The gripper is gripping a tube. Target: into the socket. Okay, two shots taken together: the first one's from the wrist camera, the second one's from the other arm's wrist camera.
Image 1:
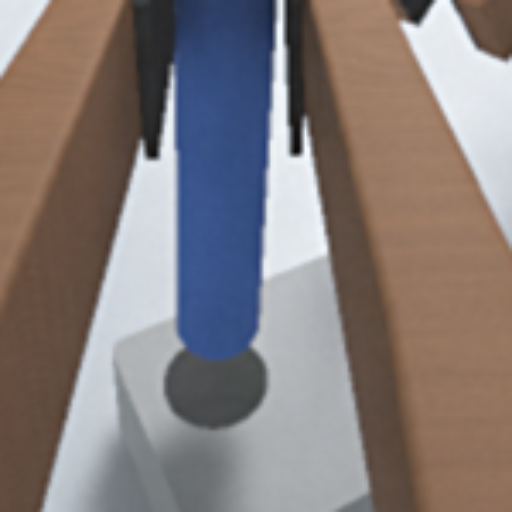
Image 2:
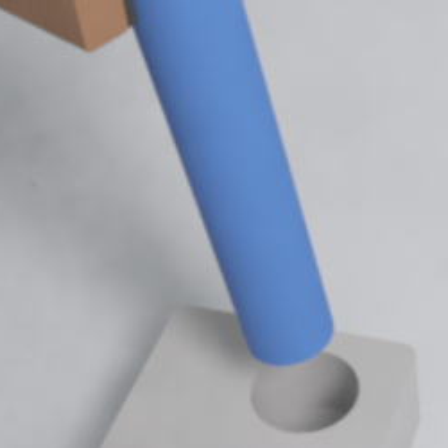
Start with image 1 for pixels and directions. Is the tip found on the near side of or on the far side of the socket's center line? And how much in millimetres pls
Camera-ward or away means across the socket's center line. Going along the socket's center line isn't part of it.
0 mm
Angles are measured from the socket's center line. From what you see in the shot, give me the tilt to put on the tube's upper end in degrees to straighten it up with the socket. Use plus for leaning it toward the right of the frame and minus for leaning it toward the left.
-2.5°
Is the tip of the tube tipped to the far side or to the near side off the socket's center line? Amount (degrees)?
6.0° to the far side
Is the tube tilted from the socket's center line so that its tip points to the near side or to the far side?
far side
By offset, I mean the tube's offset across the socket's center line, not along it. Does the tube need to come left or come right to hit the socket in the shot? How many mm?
Left, 1 mm
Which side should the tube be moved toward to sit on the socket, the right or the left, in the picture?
left
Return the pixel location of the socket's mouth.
(216, 380)
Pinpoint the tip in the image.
(217, 320)
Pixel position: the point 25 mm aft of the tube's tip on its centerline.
(220, 227)
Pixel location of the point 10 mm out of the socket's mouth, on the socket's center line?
(214, 342)
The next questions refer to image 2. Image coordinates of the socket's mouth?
(305, 390)
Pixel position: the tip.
(290, 333)
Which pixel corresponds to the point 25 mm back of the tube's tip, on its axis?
(256, 226)
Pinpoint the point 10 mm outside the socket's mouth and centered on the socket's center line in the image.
(298, 354)
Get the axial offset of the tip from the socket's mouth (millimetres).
16
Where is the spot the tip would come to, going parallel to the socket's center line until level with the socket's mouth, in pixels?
(300, 392)
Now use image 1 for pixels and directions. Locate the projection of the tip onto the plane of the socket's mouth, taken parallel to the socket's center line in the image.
(219, 382)
